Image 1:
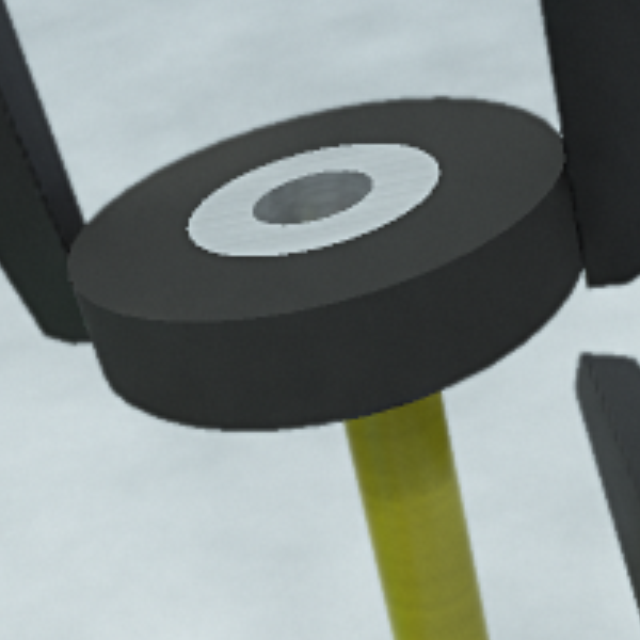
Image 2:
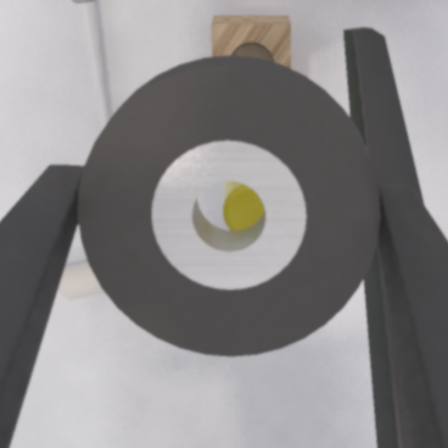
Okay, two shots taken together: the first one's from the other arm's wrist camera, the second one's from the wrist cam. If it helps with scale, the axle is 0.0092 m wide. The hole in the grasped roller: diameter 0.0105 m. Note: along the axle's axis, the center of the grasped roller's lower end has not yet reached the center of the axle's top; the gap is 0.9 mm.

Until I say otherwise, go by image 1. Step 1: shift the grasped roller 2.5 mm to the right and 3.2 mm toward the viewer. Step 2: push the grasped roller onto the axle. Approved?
Yes. It's already straight, so go ahead.
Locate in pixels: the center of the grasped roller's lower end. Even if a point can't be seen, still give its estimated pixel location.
(340, 303)
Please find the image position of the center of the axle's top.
(374, 322)
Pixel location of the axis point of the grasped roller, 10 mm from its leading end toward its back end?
(313, 199)
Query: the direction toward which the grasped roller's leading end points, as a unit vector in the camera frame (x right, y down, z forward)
[0.23, 0.85, 0.47]
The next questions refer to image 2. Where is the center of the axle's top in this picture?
(252, 213)
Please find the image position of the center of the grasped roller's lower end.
(232, 197)
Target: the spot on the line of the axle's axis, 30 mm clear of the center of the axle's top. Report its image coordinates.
(253, 280)
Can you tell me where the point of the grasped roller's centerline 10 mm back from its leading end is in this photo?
(229, 216)
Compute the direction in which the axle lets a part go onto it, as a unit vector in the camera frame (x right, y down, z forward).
[-0.04, -0.28, 0.96]
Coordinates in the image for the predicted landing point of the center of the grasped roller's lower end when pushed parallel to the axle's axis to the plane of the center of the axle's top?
(232, 195)
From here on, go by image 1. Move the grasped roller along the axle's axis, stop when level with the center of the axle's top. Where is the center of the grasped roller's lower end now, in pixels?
(342, 312)
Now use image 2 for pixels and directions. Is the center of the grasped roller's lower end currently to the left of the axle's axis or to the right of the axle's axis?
Left
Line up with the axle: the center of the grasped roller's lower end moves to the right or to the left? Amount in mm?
Right, 3.1 mm
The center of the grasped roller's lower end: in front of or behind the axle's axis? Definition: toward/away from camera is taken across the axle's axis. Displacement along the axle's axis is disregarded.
In front
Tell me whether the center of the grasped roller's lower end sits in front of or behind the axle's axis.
In front
